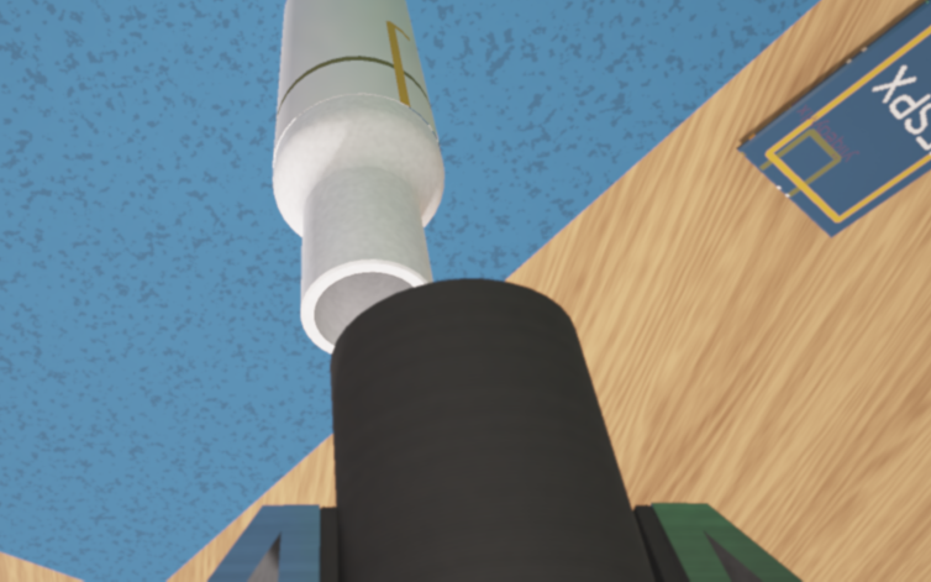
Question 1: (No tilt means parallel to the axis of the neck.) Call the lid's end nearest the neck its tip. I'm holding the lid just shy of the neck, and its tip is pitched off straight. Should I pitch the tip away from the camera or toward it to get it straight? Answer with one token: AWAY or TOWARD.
AWAY

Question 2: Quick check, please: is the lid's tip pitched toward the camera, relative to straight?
Yes

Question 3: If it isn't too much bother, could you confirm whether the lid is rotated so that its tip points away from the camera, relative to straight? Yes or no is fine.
No

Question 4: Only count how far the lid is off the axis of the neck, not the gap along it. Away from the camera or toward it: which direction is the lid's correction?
Away from the camera.

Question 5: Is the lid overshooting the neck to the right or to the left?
right
